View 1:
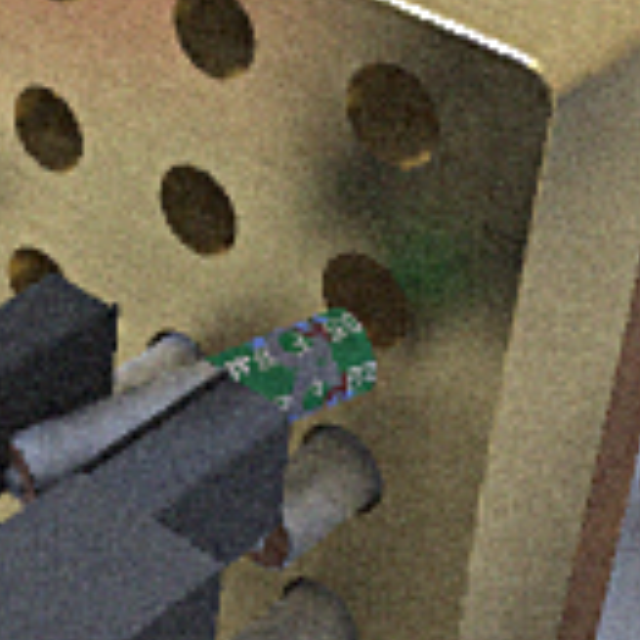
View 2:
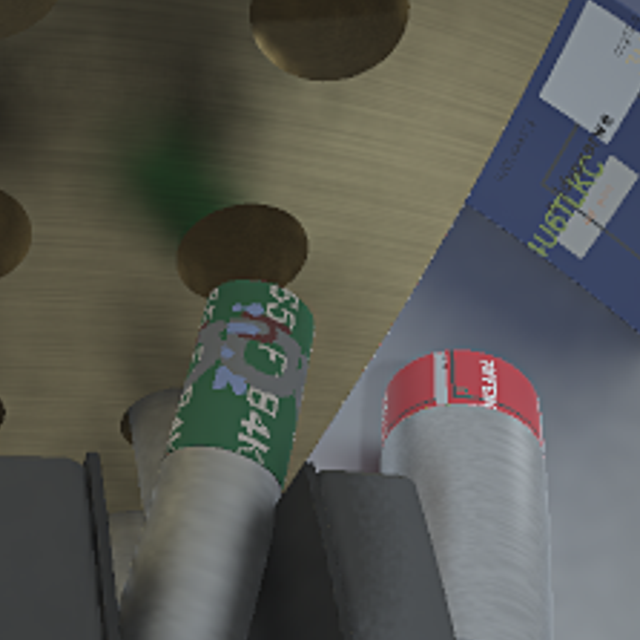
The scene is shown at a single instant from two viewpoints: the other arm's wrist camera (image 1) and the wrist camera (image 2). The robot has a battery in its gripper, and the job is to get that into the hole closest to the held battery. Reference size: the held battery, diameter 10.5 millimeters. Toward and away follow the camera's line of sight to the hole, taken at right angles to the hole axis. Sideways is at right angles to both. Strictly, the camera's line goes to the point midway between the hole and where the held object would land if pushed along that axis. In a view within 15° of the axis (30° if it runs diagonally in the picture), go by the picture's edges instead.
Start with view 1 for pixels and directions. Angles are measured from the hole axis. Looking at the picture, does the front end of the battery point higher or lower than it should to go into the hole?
lower
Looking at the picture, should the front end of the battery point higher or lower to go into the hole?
higher
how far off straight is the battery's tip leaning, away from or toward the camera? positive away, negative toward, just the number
-20°
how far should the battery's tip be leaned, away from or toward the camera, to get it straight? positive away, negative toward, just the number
+20°
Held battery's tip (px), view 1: (355, 347)
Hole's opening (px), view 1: (365, 301)
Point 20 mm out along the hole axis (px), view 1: (260, 373)
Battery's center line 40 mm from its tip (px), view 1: (52, 468)
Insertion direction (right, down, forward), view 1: [0.70, -0.35, 0.63]
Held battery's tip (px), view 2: (260, 315)
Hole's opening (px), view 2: (242, 255)
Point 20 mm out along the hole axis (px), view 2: (296, 430)
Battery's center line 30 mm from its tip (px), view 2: (187, 605)
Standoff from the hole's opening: 3.9 mm
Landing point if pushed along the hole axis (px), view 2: (251, 285)
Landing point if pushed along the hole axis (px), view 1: (375, 333)
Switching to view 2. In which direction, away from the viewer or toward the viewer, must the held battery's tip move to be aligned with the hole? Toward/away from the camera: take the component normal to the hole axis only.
Toward
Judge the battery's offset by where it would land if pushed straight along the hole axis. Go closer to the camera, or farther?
Closer.
